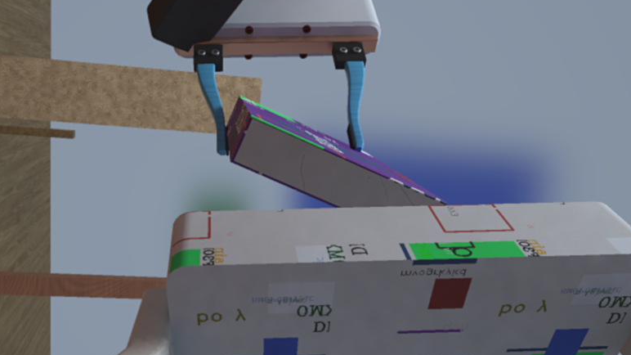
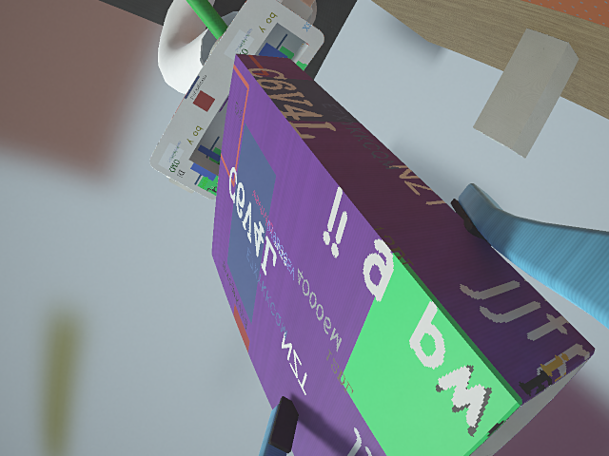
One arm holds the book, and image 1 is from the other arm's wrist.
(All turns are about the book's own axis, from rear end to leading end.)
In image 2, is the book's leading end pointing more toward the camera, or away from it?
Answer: Away
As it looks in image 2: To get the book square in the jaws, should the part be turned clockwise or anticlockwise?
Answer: Clockwise
